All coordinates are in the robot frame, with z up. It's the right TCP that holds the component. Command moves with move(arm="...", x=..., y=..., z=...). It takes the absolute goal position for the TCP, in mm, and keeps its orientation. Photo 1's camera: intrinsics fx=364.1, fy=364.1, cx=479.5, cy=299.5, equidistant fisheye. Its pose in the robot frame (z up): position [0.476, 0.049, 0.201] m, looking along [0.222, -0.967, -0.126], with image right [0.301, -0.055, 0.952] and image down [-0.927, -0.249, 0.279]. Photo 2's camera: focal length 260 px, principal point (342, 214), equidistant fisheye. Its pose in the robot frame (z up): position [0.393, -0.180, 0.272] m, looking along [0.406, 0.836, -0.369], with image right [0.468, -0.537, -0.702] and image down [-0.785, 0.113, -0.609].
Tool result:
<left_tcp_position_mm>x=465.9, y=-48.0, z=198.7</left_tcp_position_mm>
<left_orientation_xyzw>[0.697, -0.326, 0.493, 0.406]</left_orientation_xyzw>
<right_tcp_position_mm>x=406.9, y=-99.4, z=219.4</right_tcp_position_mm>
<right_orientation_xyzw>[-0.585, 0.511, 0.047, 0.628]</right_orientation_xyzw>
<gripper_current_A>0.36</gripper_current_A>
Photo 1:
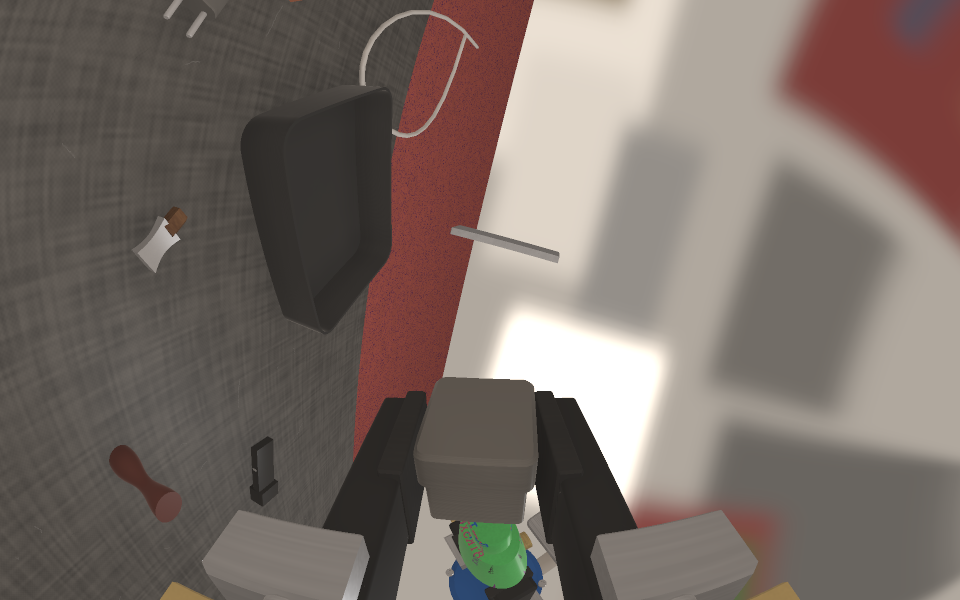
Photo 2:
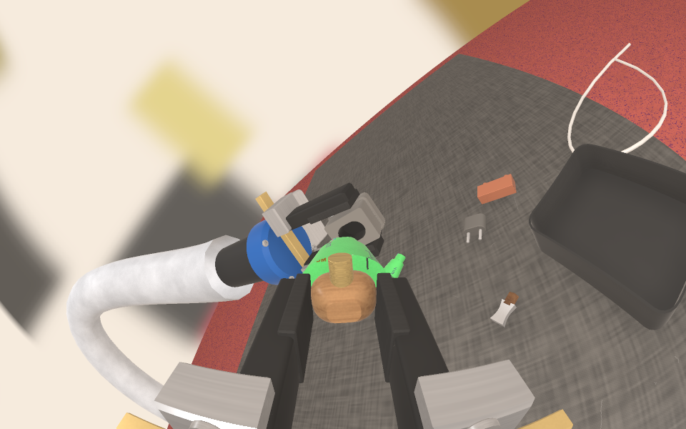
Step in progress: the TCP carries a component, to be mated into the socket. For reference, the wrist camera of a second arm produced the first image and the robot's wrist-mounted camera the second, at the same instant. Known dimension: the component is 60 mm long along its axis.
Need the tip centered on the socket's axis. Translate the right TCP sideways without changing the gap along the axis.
move(arm="right", x=406.4, y=-99.3, z=217.7)
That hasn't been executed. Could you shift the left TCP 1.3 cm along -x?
move(arm="left", x=452.9, y=-48.0, z=198.7)
